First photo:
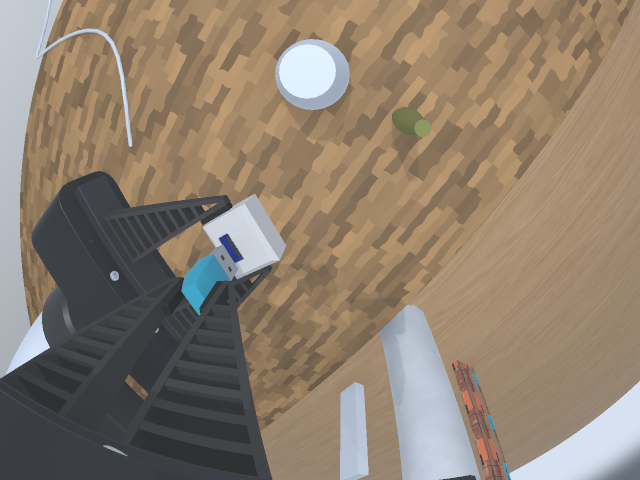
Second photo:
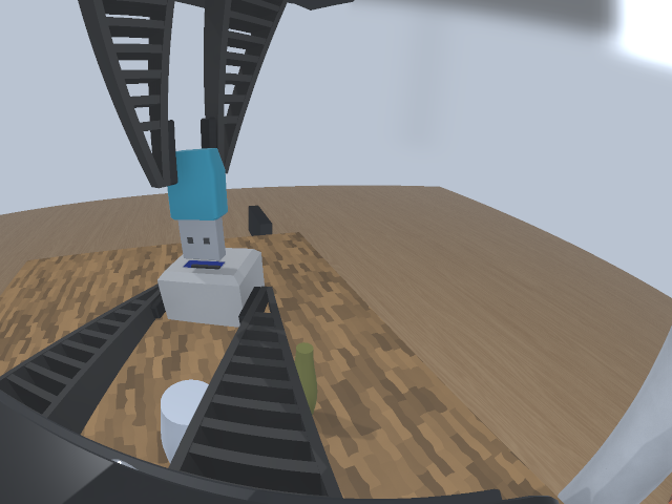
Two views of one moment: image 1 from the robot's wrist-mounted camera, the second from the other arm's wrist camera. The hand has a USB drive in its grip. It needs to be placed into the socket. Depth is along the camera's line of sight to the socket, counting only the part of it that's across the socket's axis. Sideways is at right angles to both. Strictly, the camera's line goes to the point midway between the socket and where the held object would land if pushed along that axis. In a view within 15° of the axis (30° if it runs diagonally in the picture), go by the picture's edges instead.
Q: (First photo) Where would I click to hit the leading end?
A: (226, 258)
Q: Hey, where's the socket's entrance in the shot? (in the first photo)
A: (231, 248)
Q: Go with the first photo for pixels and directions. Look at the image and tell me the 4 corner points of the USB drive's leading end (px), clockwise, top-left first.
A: (214, 248), (223, 244), (238, 269), (229, 272)
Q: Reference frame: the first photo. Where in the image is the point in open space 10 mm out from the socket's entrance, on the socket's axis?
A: (222, 260)
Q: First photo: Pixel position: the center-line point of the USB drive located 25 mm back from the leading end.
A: (202, 292)
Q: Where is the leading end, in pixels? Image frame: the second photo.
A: (204, 256)
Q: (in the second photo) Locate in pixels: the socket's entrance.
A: (203, 264)
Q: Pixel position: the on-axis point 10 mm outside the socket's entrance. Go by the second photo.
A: (198, 233)
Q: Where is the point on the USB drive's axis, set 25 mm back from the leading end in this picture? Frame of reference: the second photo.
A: (195, 168)
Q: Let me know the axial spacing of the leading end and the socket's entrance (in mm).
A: 3.6 mm
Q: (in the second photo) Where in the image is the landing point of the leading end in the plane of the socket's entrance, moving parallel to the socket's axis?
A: (206, 268)
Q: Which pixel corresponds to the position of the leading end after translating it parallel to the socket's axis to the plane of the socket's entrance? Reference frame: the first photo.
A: (229, 254)
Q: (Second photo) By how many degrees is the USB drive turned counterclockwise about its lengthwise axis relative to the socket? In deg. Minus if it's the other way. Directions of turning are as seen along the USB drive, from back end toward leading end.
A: -2
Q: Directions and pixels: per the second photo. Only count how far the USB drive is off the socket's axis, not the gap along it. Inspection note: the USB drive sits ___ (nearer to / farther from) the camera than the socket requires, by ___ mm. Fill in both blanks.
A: Nearer to, 2.9 mm
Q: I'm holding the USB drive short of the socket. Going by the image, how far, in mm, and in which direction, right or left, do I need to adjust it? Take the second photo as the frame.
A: 0.7 mm, left
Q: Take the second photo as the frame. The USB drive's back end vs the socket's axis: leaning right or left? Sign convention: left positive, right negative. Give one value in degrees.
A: -1
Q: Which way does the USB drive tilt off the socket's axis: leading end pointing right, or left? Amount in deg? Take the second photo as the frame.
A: left, 1 deg
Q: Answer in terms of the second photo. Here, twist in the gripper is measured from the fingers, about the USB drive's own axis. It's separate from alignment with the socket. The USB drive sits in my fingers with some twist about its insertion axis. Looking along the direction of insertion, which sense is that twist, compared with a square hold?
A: Counterclockwise
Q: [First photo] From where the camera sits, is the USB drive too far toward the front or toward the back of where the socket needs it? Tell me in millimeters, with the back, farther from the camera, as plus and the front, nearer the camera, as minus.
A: +2.8 mm
